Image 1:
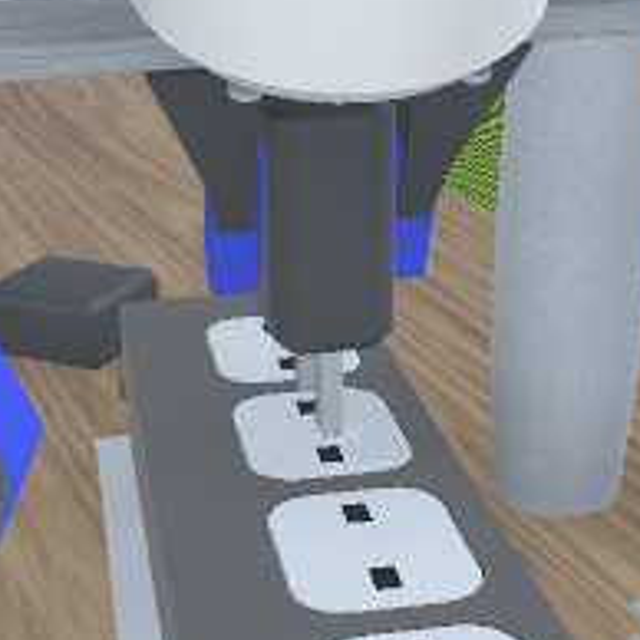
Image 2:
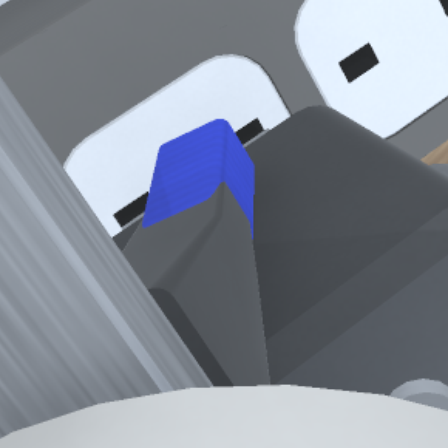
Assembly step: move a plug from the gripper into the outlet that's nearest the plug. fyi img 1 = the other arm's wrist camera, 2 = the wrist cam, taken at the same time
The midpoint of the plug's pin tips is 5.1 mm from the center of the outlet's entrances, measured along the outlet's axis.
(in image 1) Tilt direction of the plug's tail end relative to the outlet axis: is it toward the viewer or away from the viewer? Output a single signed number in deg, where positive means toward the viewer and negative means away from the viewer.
0

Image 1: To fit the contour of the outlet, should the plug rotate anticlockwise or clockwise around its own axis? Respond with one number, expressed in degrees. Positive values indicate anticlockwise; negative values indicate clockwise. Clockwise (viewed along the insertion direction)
0
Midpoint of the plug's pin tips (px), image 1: [318, 406]
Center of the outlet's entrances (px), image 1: [318, 429]
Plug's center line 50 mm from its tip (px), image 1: [313, 148]
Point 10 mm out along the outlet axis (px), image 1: [318, 383]
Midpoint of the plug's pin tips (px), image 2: [200, 185]
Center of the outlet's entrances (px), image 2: [192, 175]
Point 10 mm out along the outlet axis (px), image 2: [209, 195]
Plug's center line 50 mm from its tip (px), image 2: [326, 333]
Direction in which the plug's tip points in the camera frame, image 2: [-0.34, -0.18, 0.92]
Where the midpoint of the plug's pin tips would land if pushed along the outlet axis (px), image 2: [192, 175]
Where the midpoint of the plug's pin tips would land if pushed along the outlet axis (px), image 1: [318, 429]
